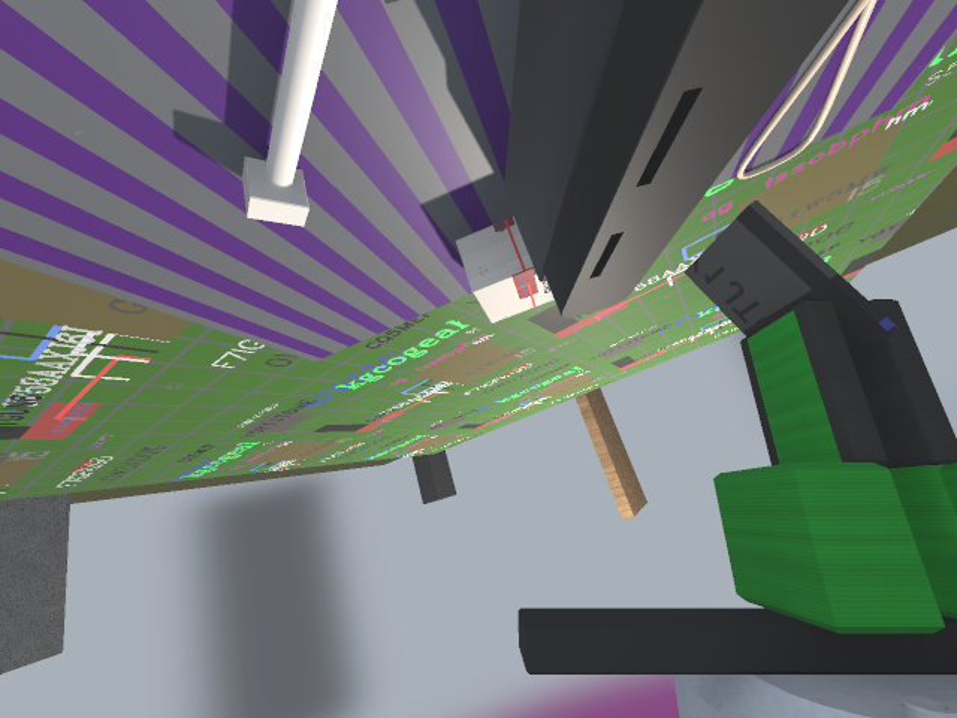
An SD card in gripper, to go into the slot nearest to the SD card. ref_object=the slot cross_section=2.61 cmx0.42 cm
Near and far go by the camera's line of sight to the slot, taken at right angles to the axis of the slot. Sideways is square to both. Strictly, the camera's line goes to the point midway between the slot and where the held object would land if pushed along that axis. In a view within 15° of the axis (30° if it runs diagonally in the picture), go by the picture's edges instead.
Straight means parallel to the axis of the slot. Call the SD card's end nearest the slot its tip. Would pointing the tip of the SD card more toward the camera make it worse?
Yes
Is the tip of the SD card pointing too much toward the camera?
Yes
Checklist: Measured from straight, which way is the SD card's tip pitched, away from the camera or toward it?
The tip is pitched 14° toward the camera.
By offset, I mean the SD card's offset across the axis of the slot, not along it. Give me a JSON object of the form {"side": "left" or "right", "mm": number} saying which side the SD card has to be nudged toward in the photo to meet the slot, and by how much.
{"side": "right", "mm": 1.2}
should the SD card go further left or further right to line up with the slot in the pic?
further right
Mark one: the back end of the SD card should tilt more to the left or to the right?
left
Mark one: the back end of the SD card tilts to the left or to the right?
right
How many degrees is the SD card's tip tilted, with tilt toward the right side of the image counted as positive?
-13°
